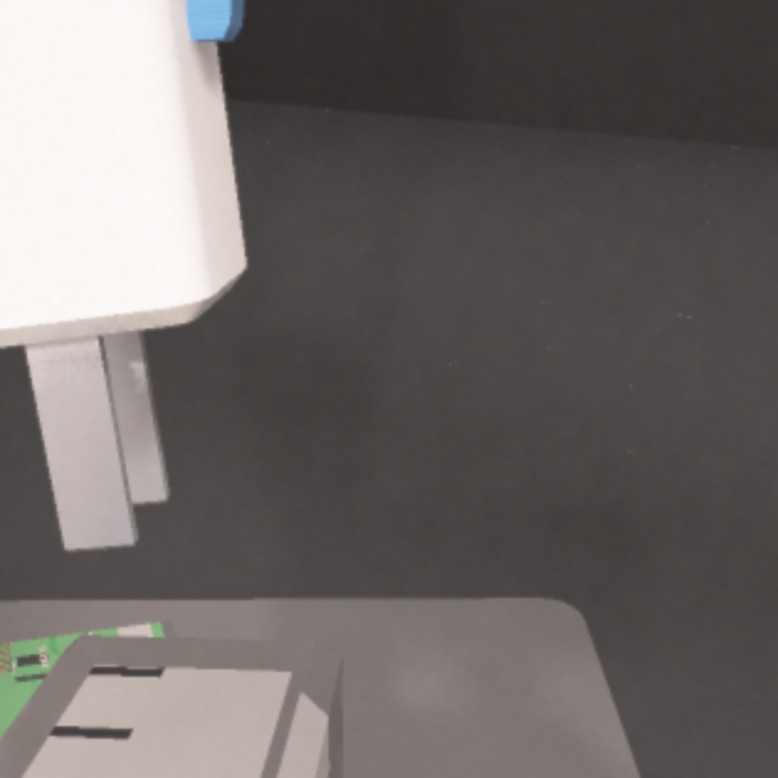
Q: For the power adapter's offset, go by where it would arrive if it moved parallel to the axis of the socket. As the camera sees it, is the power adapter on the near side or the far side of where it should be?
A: the far side
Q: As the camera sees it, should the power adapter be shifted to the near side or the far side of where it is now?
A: the near side
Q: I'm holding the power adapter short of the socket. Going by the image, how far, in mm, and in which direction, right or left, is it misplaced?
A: 2.1 mm, right
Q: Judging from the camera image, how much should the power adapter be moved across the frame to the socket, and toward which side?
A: 2.1 mm toward the left
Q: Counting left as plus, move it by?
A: 2.1 mm
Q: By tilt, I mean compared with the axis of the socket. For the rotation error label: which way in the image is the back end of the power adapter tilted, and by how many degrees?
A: Left, 5.9°
